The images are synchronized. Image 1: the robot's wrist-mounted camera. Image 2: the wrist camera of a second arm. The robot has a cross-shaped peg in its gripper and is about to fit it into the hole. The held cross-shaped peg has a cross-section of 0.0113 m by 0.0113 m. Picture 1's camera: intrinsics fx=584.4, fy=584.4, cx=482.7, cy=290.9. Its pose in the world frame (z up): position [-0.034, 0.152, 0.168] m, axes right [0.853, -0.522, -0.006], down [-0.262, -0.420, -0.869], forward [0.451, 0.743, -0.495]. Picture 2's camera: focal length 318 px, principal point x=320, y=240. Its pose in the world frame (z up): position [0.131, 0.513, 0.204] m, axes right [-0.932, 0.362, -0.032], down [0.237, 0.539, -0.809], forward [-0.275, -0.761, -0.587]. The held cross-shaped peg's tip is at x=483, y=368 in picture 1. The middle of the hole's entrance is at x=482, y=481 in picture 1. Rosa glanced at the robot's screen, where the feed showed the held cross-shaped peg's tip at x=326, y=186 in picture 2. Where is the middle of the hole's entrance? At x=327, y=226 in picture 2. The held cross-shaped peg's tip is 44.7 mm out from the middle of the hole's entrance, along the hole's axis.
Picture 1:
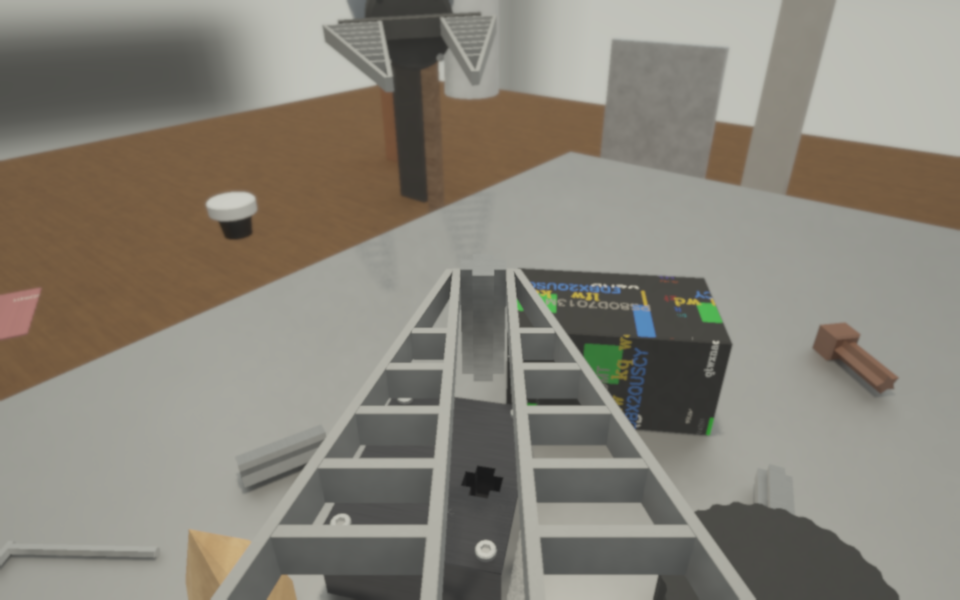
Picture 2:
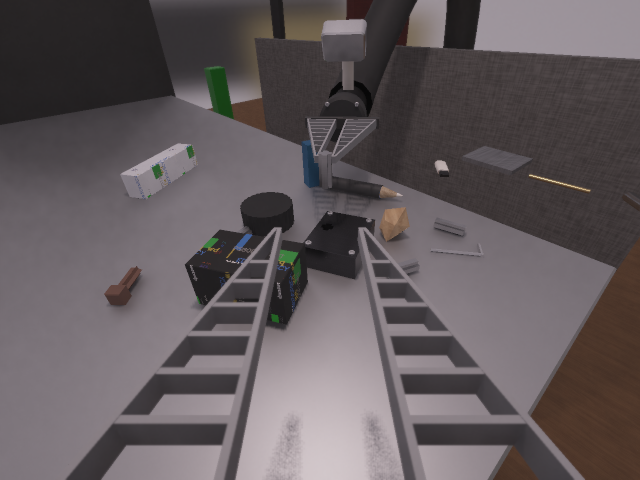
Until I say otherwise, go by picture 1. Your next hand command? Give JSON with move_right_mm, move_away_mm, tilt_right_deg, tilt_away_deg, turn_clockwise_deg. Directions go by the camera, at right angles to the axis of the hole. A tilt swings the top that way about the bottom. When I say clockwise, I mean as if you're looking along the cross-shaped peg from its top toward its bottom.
{"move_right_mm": -0.5, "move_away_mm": 0.9, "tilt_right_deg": 0, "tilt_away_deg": 1, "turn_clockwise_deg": 12}
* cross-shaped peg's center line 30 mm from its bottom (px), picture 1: x=483, y=271
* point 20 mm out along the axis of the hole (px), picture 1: x=481, y=433
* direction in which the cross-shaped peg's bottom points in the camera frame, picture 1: [0.00, 0.86, 0.51]
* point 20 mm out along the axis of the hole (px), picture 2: x=326, y=209
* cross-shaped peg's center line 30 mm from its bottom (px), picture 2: x=325, y=155
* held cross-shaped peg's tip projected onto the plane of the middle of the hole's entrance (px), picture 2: x=326, y=226
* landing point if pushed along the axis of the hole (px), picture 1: x=484, y=483
